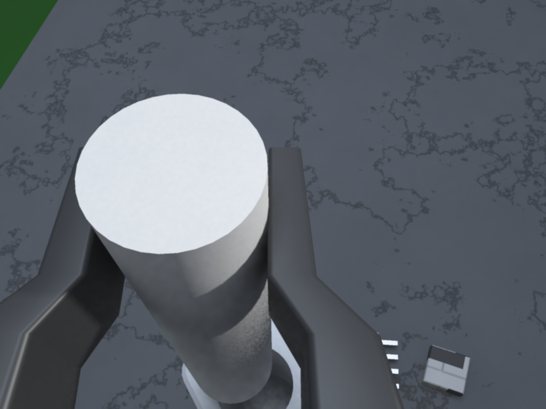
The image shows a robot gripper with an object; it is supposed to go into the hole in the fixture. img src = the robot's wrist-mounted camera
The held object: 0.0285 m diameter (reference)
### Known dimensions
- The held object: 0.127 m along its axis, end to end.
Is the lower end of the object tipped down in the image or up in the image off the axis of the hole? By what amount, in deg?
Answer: 0 degrees
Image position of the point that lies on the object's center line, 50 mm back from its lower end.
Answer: (220, 320)
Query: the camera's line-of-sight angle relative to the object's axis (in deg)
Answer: 14 degrees
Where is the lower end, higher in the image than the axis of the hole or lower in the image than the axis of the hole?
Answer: higher
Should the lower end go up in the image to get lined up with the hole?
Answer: no
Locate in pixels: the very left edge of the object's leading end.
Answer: (197, 362)
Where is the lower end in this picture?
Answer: (232, 362)
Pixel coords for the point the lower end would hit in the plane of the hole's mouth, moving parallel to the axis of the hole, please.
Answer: (238, 370)
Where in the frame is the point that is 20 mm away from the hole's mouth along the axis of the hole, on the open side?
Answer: (247, 373)
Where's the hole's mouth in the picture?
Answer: (254, 384)
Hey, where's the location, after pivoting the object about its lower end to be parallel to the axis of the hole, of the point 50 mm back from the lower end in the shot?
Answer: (206, 322)
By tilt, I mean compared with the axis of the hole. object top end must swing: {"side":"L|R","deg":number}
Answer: {"side":"L","deg":4}
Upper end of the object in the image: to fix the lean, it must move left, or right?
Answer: left
